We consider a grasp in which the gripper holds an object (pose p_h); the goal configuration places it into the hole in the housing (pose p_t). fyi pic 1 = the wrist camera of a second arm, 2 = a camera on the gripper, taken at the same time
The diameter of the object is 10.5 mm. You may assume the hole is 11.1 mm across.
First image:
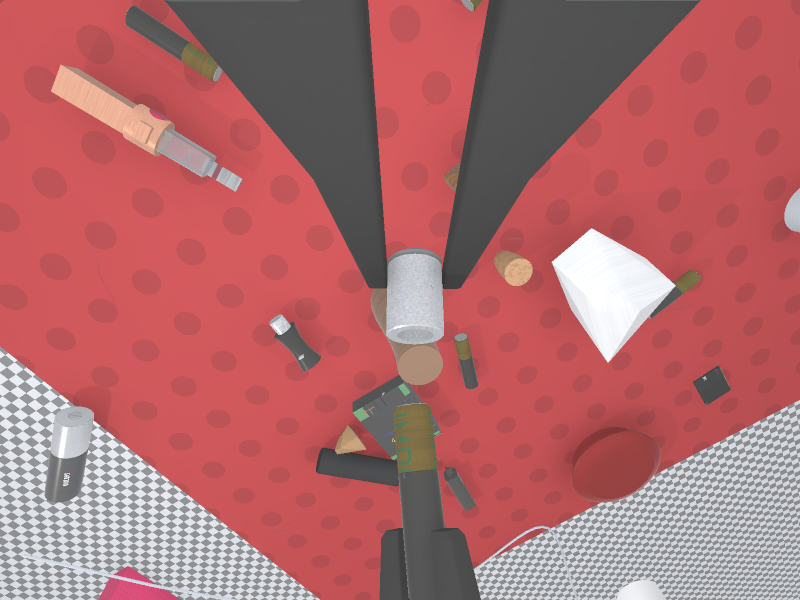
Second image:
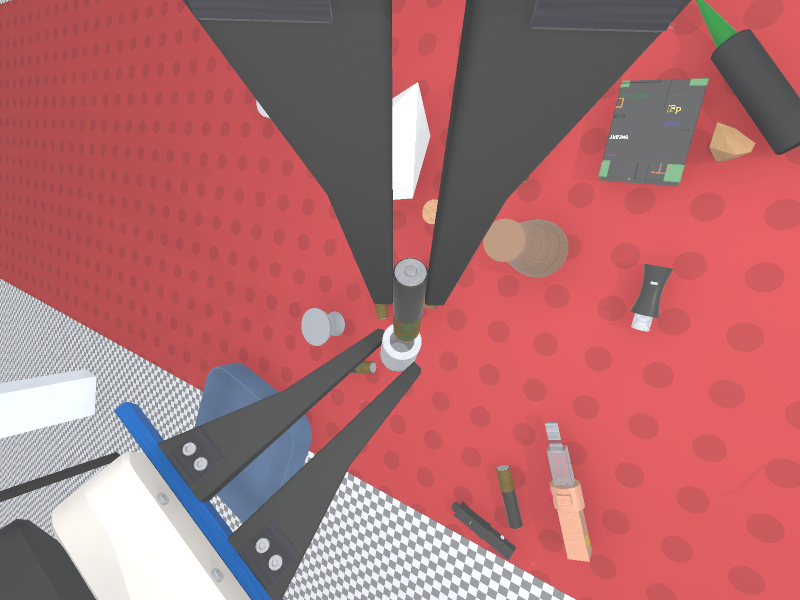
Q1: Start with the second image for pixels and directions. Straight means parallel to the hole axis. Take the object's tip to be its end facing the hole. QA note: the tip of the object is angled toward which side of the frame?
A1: Right
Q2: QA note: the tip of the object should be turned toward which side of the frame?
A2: Left
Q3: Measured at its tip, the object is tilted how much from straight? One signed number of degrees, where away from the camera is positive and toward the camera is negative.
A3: -2.9°
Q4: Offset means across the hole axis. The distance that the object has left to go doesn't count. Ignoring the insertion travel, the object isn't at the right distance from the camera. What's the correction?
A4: Move it farther from the camera.
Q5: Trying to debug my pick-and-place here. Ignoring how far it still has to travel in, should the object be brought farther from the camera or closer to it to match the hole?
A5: Farther
